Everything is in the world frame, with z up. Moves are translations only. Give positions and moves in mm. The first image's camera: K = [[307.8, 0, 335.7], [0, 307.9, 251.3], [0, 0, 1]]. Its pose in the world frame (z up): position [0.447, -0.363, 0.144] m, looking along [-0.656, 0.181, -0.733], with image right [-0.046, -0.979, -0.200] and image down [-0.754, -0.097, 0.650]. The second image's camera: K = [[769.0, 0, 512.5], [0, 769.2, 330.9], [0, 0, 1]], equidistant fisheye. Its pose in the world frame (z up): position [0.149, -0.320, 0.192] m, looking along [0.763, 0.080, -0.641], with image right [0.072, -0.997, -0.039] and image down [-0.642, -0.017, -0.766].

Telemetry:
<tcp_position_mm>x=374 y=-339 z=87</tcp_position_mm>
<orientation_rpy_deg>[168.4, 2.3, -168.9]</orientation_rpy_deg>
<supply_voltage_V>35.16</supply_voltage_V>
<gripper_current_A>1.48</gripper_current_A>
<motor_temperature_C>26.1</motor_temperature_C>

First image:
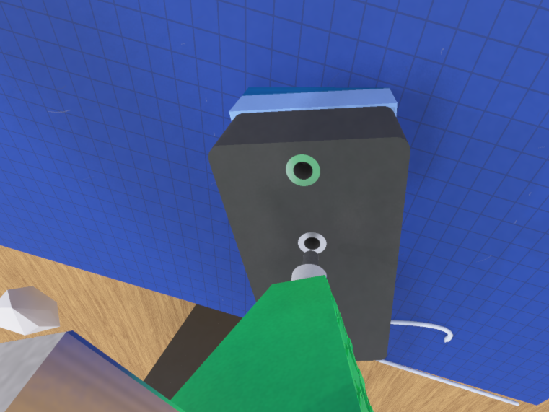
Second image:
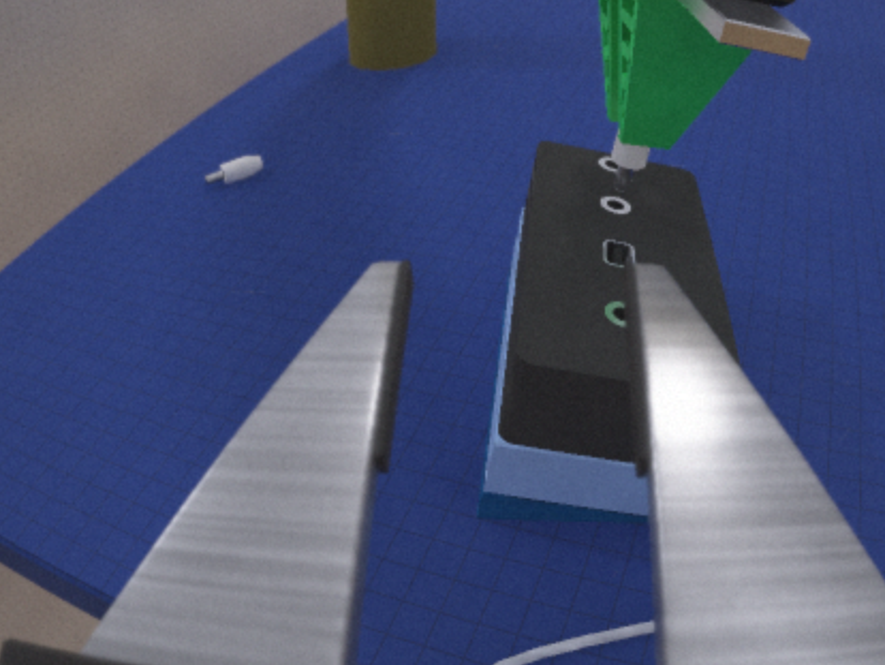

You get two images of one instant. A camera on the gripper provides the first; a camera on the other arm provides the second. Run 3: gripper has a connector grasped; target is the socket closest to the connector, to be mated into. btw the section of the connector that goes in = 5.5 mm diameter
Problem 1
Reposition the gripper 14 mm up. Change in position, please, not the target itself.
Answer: x=0 y=0 z=14
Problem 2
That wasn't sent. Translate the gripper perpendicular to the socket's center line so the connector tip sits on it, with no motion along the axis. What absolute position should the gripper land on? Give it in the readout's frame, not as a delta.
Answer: x=374 y=-339 z=87
